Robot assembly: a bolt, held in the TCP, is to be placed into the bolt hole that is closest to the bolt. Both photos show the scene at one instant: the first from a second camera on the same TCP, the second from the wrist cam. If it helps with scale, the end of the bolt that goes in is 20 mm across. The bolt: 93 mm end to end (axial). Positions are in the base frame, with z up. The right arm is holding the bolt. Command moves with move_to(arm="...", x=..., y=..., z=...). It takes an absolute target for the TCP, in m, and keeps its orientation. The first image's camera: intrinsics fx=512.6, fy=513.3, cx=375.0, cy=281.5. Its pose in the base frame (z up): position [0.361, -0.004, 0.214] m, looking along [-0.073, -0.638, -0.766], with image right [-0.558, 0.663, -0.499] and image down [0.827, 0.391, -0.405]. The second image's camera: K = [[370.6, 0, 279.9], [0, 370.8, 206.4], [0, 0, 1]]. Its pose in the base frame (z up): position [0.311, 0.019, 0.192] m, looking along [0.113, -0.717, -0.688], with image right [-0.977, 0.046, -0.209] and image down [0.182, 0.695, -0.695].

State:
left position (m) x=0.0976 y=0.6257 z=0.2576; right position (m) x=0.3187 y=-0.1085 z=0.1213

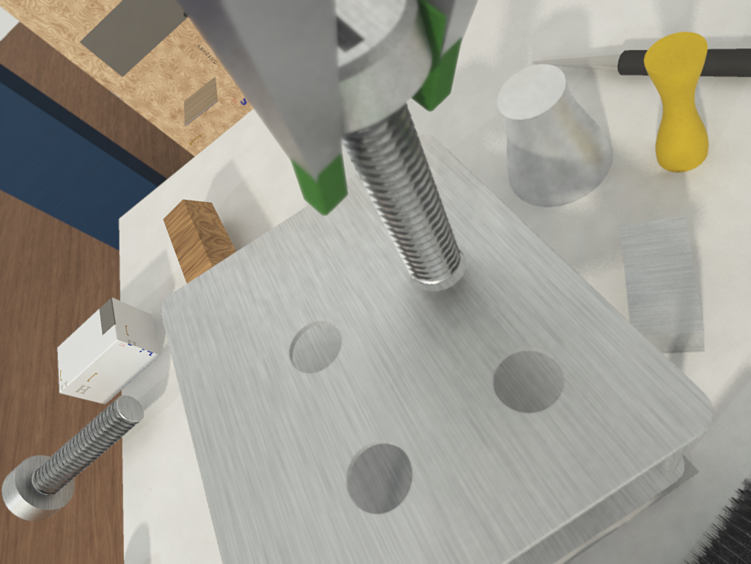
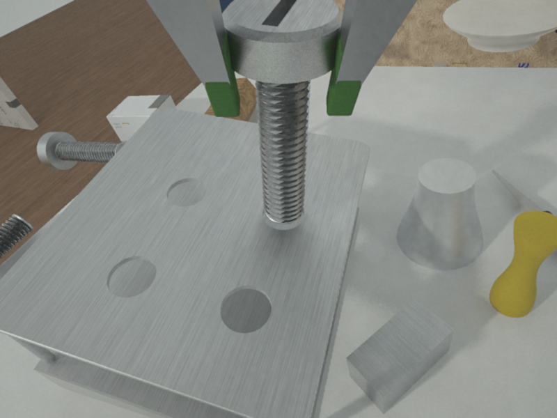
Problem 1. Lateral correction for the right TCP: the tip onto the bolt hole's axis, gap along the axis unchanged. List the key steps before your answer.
Now at x=0.3187 y=-0.1085 z=0.1213
Move by x=0.0004 y=0.0014 z=0.0000
x: 0.3187 + 0.0004 = 0.3191
y: -0.1085 + 0.0014 = -0.1071
z: 0.1213 + 0.0000 = 0.1213
So: move_to(arm="right", x=0.3191, y=-0.1071, z=0.1213)
